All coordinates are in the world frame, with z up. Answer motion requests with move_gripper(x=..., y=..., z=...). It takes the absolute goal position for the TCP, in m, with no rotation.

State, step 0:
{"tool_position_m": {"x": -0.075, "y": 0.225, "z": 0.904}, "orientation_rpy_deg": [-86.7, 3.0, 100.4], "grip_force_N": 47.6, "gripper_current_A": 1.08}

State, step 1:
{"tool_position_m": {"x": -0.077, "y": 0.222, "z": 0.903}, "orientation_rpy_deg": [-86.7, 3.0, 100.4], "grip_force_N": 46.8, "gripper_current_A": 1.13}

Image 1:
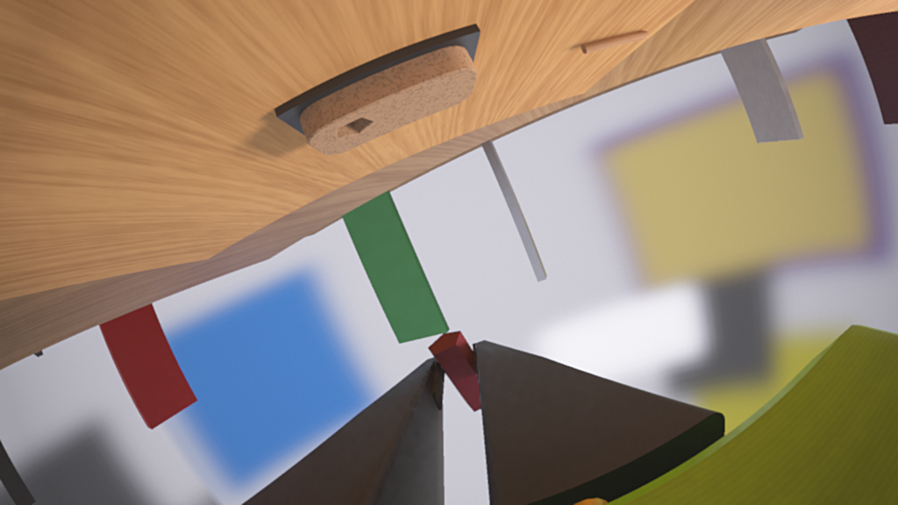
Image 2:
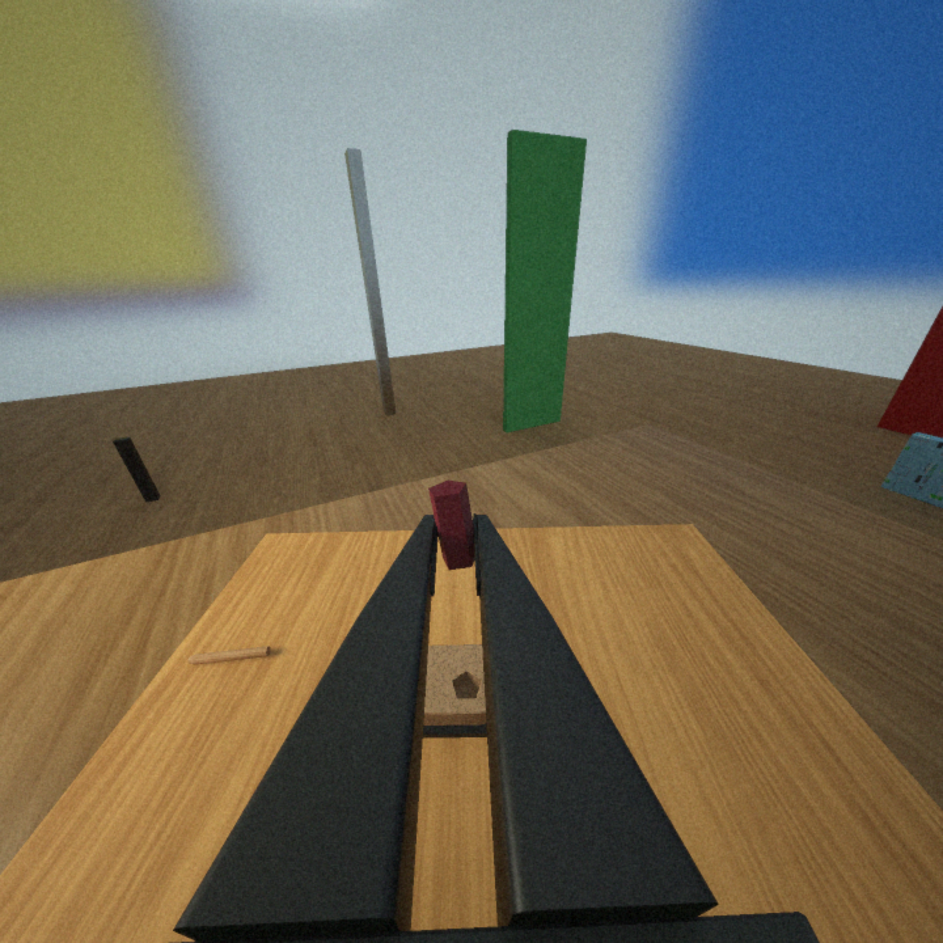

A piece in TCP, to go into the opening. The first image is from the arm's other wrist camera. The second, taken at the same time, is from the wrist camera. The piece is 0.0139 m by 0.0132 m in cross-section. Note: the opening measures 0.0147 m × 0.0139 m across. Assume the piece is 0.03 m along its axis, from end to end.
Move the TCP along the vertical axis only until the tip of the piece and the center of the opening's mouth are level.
move_gripper(x=-0.077, y=0.222, z=0.820)
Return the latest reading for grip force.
46.8 N
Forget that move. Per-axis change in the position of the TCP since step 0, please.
{"x": -0.002, "y": -0.003, "z": -0.001}
